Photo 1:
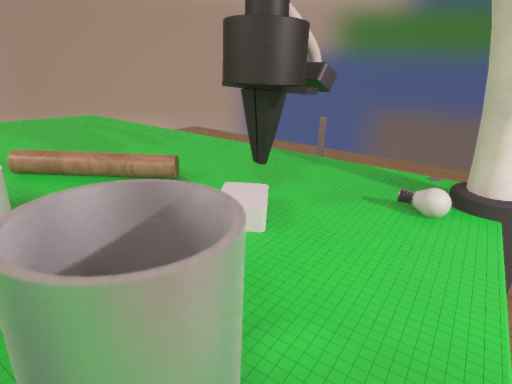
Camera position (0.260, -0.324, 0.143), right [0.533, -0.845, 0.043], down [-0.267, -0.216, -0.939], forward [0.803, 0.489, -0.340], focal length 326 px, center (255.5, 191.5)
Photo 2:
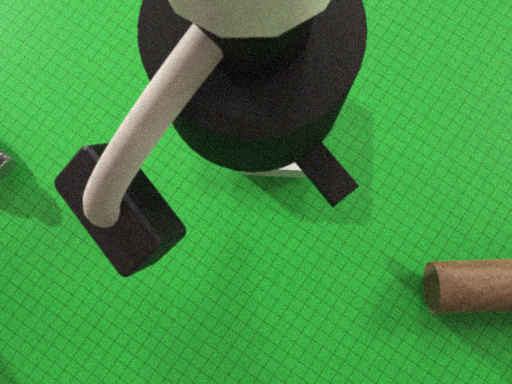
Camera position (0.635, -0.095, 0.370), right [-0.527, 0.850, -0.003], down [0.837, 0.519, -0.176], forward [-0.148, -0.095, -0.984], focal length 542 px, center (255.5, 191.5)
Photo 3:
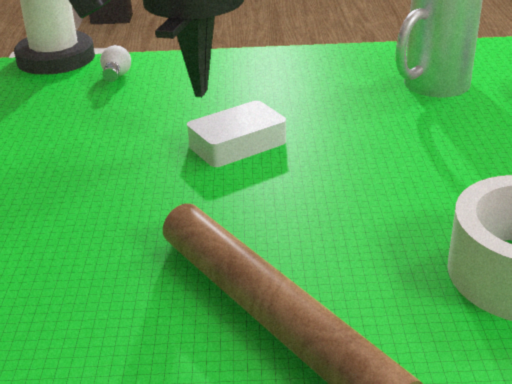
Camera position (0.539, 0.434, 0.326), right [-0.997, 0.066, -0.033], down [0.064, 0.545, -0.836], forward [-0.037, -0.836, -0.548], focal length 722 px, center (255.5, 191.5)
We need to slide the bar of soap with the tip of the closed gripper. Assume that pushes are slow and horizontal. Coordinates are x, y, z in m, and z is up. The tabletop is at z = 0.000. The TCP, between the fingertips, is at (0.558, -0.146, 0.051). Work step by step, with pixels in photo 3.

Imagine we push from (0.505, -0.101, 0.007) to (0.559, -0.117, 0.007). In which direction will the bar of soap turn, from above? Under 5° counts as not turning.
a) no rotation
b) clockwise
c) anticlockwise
Center of mass: (237, 132)
Path: (267, 159) to (204, 154)
Looking along the push, its line passes 0.035 m left of the center of mass.
Pushing on the left turns it clockwise.
Answer: b
